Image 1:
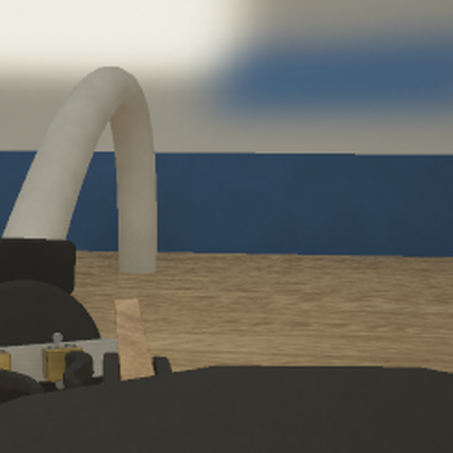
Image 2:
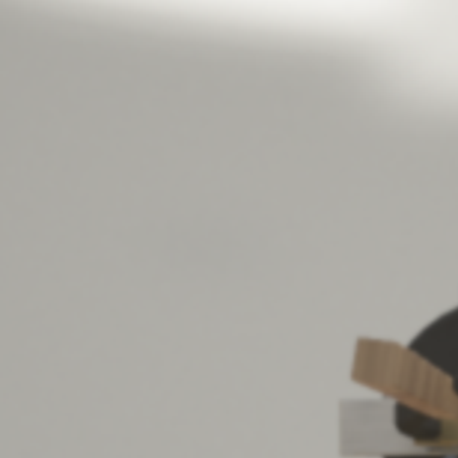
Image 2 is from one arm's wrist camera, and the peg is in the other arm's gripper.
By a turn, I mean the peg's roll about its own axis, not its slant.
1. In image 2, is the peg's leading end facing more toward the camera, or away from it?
toward
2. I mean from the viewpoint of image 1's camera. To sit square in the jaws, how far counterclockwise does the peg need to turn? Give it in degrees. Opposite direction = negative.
-9
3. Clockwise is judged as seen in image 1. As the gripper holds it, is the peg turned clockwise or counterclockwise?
counterclockwise
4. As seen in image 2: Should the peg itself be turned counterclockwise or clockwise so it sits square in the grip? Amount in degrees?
counterclockwise, 9 degrees
